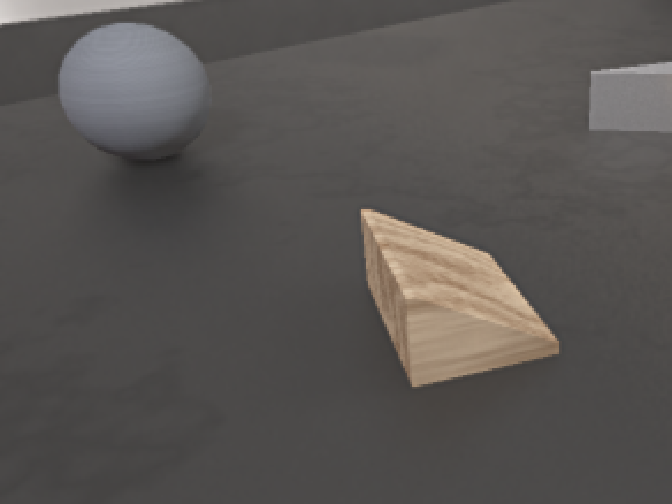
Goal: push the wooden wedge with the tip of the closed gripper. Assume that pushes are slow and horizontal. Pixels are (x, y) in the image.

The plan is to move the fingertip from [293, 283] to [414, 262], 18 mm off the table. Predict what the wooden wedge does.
It slides along with almost no turn.
